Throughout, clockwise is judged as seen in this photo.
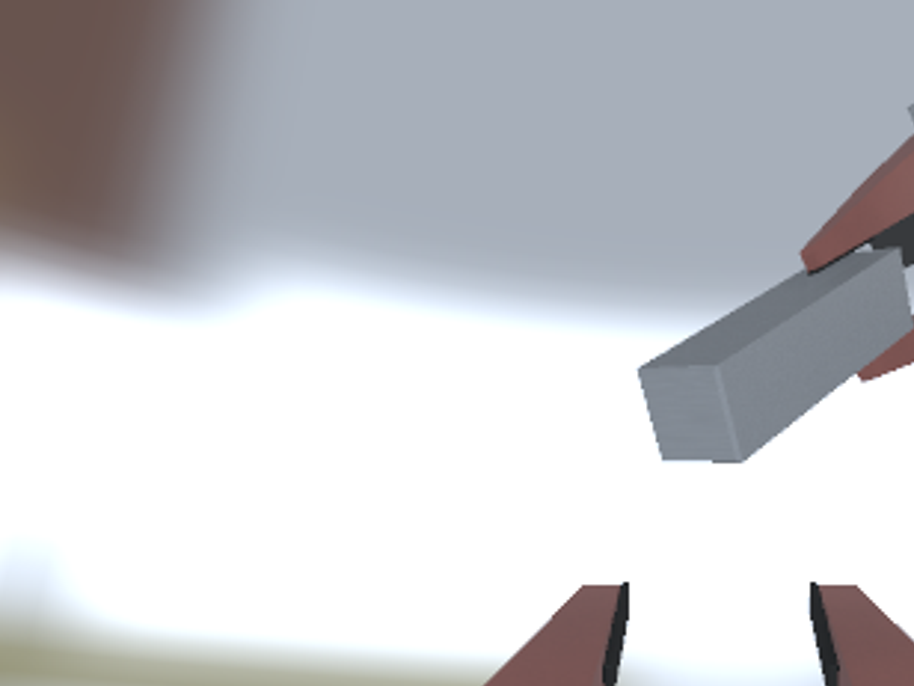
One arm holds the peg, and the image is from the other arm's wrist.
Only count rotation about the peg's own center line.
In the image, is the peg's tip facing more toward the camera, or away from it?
Toward

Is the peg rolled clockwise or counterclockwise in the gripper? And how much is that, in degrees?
Clockwise, 16°

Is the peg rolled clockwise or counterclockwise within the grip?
Clockwise
